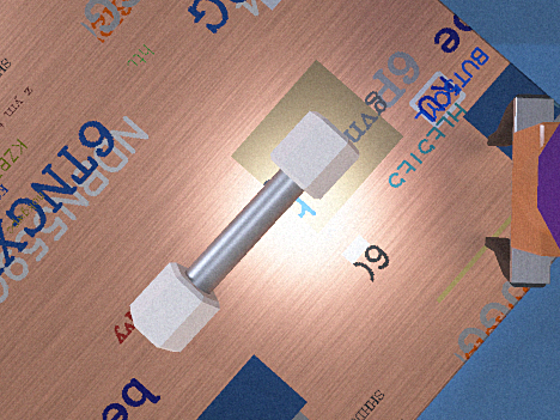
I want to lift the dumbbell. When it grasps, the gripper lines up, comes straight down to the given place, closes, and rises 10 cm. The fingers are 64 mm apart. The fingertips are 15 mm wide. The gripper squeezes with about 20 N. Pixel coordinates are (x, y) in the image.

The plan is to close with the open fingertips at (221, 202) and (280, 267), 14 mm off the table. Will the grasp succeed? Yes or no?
Yes
